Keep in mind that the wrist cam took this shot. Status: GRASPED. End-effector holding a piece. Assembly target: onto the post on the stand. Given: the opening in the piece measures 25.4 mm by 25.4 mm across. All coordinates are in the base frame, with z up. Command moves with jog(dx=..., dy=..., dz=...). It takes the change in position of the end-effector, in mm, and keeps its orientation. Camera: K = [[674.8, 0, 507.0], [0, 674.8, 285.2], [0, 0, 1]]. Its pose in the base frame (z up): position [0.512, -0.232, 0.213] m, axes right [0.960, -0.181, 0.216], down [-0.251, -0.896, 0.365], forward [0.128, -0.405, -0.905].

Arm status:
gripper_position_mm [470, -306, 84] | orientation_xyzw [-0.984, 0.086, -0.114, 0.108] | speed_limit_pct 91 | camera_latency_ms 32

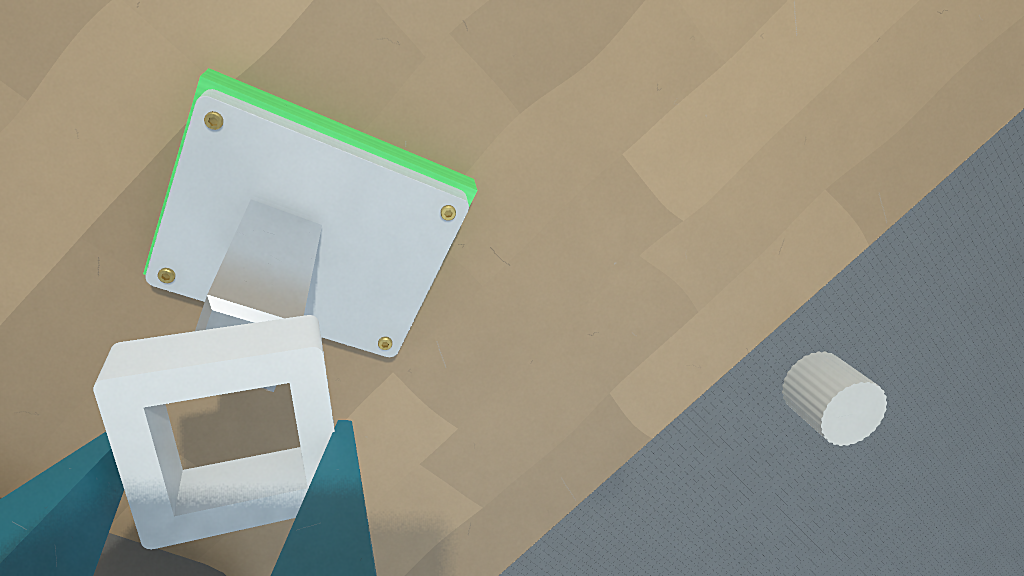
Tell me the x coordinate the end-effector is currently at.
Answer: 470
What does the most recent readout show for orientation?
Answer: [-0.984, 0.086, -0.114, 0.108]
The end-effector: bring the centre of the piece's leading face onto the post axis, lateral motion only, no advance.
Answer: jog(dx=1, dy=6, dz=1)
